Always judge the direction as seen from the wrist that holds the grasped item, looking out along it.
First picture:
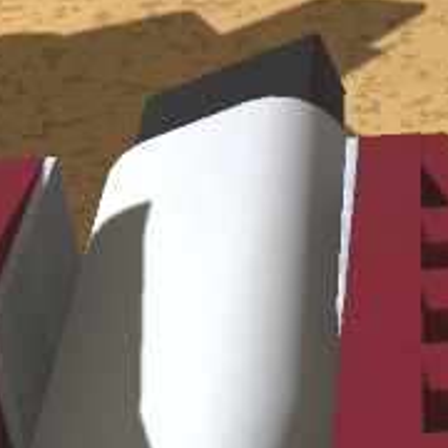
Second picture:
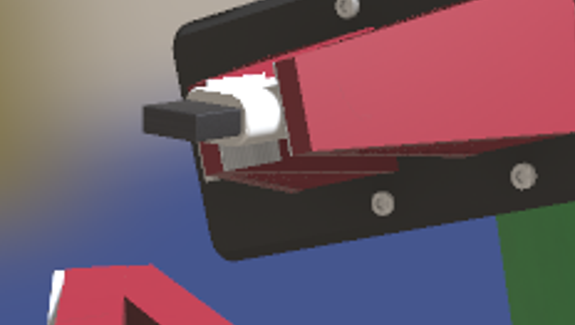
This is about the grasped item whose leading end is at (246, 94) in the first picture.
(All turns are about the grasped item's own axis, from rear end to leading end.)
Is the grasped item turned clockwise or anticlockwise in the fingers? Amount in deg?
18 degrees anticlockwise

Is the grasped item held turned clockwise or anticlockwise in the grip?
anticlockwise
